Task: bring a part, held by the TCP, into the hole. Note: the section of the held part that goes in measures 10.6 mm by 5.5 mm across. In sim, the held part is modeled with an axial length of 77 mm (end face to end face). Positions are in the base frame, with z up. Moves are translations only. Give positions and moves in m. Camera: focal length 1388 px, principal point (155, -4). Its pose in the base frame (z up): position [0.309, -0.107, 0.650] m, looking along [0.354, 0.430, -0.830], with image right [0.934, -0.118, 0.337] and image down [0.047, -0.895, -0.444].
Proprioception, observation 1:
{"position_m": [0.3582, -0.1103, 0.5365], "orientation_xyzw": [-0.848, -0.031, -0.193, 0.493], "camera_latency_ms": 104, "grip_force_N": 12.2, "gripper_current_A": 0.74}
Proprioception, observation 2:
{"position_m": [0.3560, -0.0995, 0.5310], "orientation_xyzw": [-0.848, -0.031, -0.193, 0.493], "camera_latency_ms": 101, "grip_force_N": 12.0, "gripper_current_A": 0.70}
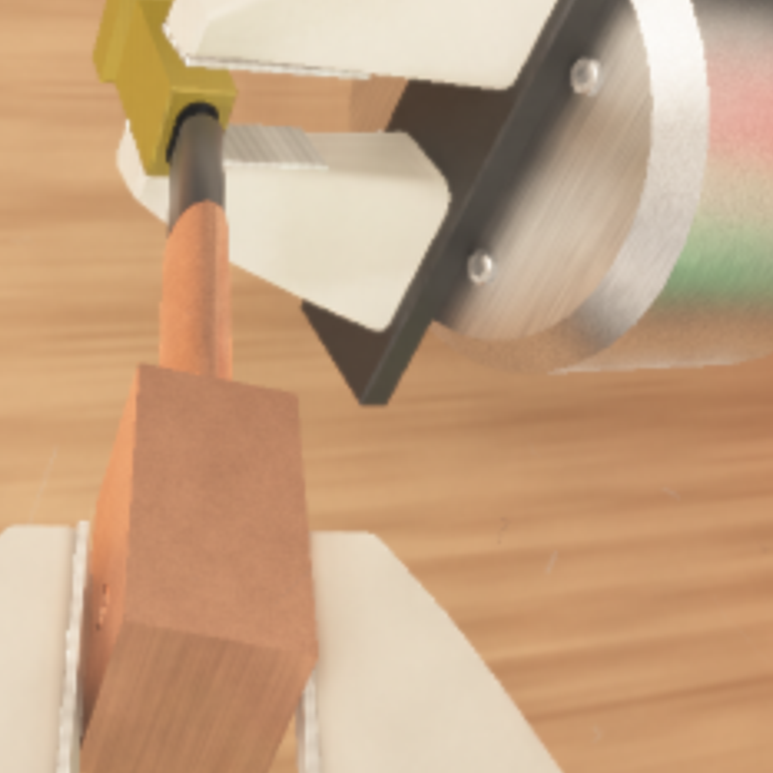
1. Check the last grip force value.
12.0 N
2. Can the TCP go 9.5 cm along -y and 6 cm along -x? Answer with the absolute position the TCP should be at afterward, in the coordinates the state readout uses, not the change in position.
[0.2960, -0.1945, 0.5310]
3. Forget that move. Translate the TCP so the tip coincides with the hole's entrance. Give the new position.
[0.3561, -0.0975, 0.5298]
